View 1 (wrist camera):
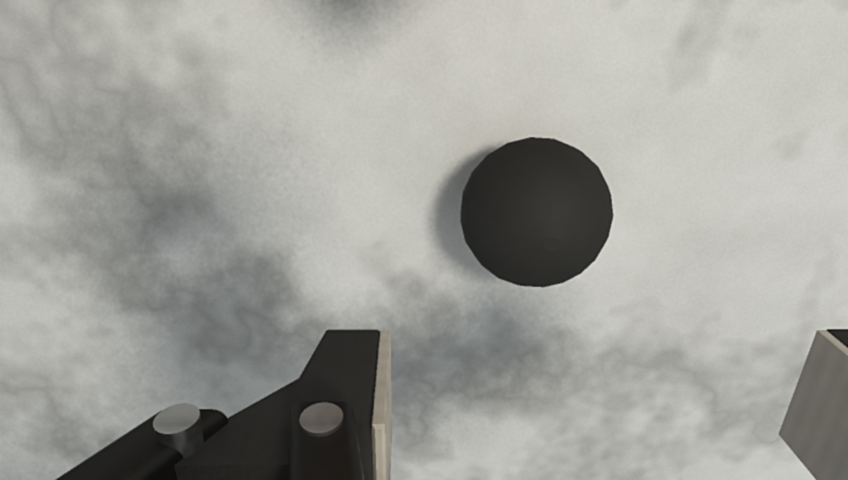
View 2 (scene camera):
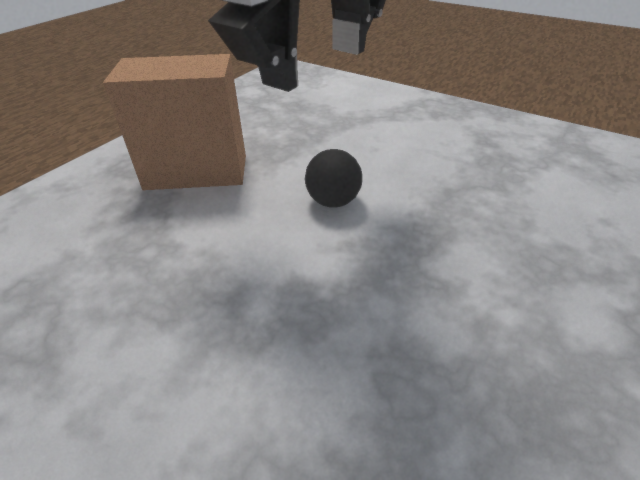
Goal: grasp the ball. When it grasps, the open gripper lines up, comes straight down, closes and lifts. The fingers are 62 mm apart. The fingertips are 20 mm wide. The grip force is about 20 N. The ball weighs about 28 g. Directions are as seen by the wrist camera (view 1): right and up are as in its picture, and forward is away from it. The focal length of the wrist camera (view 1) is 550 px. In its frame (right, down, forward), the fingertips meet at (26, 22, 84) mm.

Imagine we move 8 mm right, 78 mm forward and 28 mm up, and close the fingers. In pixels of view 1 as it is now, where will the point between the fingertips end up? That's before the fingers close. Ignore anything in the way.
(538, 218)

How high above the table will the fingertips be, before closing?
27 mm

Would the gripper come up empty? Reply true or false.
false
